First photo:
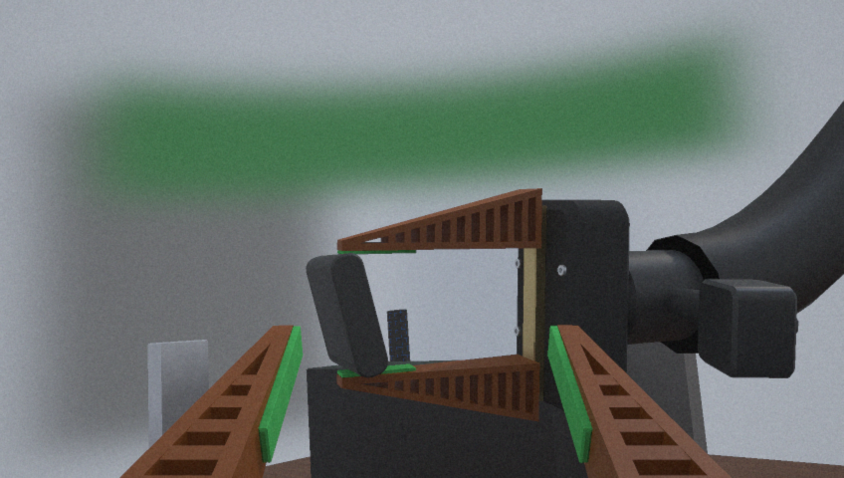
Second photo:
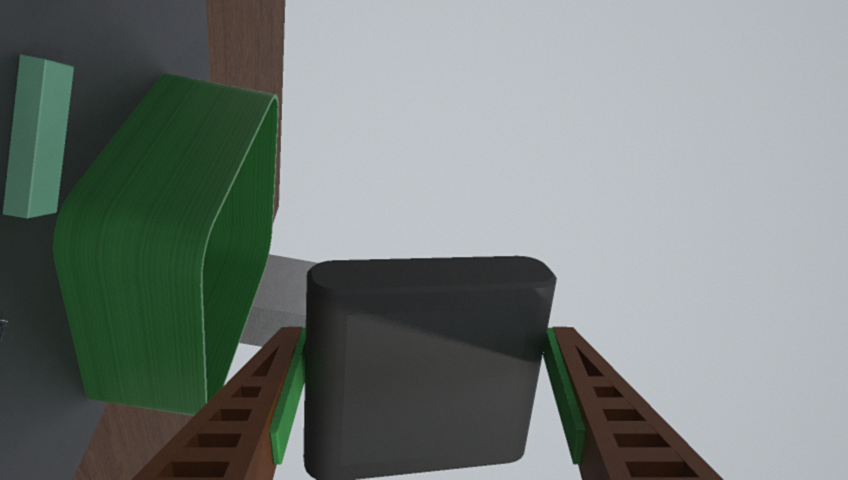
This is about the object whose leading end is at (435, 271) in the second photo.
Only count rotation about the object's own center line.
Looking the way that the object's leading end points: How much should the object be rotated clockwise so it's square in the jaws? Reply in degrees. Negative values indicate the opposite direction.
-14
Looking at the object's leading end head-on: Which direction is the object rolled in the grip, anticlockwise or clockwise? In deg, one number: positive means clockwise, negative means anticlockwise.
-14
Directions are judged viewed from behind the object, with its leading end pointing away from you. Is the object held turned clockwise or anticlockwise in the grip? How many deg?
Clockwise, 14°
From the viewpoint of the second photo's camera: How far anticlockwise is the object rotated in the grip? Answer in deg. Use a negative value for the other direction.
14
